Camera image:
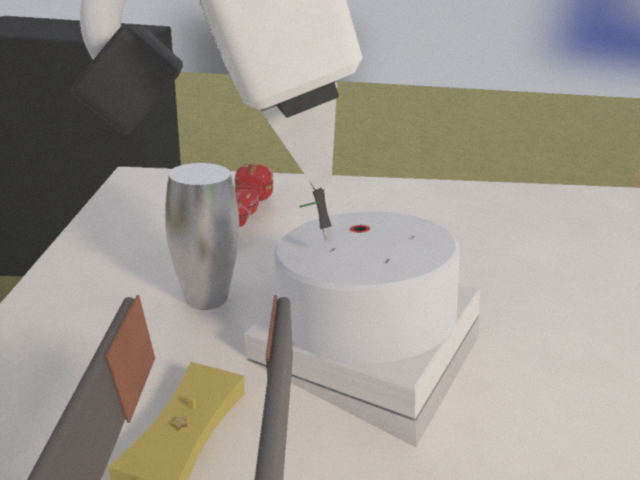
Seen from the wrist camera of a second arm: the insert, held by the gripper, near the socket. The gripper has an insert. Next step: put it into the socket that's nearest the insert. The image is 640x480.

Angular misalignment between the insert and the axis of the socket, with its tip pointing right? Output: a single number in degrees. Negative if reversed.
8

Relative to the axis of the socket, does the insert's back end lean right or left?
left

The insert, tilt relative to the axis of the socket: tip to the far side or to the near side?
near side

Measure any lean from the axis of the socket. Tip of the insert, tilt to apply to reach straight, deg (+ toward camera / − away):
-16°

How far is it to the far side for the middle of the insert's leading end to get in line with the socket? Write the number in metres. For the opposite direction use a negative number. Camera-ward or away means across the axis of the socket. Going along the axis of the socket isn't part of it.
0.0038

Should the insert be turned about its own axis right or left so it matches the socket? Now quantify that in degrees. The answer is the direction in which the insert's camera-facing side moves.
Hard to tell from this view: probably between 10 degrees left and 37 degrees right. A closer look or another angle would help.

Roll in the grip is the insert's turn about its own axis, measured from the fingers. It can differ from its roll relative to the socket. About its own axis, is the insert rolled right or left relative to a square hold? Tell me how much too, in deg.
Unclear from this view: probably between 23 degrees right and 70 degrees right. I'd look again from closer, or from another side.

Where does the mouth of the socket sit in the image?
(331, 250)

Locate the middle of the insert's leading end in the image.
(328, 241)

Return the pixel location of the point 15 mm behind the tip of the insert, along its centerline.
(322, 209)

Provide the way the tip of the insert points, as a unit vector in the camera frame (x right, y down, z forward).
[0.20, 0.97, 0.13]

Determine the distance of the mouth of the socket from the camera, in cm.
23.7 cm

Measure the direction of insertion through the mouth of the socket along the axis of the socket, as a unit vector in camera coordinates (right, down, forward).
[0.06, 0.91, 0.40]

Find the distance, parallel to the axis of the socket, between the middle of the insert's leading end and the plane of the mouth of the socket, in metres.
0.0064 m

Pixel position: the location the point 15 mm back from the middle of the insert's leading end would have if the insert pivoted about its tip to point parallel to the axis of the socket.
(326, 210)

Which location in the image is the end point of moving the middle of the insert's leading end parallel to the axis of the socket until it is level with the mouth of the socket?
(329, 253)
